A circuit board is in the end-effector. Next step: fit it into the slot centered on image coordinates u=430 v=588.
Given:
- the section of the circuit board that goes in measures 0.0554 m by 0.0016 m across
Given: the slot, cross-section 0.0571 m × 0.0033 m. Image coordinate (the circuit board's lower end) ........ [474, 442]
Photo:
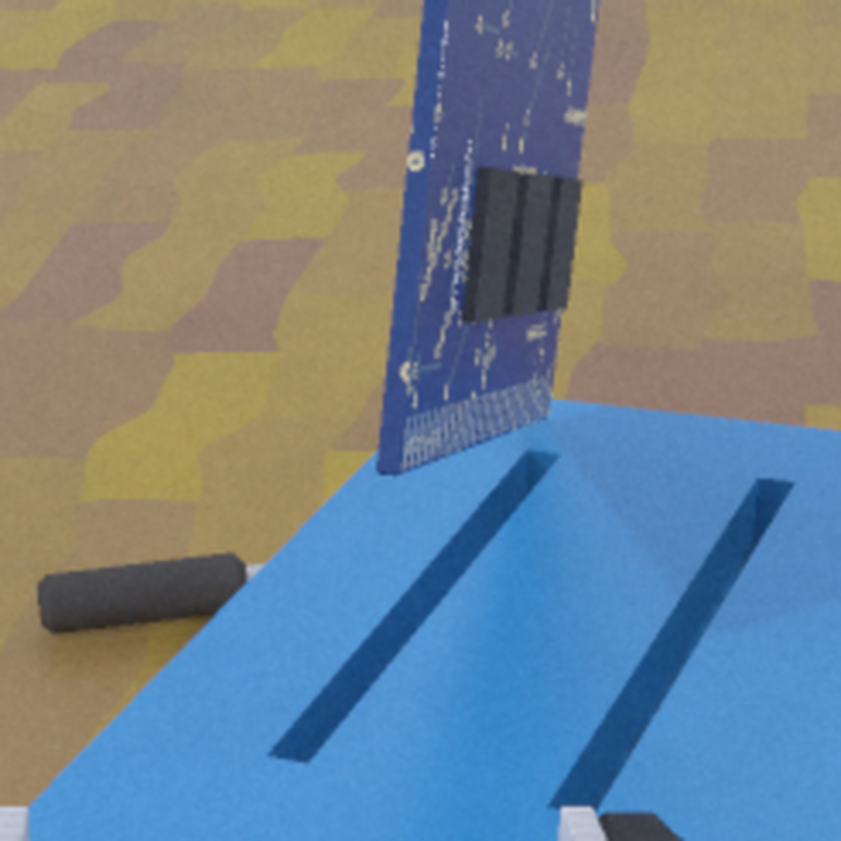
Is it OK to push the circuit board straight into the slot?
Not yet. Swing the circuit board's top 7° left and 17° towards the camera, pivoting on its bottom. Twist it 6° clockwise, as seen from its top. Shift the circuit board 3.5 mm left and 7.3 mm towards the camera. Then slide it straight in.
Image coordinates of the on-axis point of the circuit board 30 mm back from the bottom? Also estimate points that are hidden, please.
[518, 47]
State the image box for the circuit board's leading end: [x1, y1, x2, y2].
[378, 417, 547, 475]
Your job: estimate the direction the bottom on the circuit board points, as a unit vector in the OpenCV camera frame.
[-0.08, 0.96, 0.28]
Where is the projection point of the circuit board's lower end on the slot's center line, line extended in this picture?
[429, 481]
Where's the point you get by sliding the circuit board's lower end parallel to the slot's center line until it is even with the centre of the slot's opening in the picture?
[473, 547]
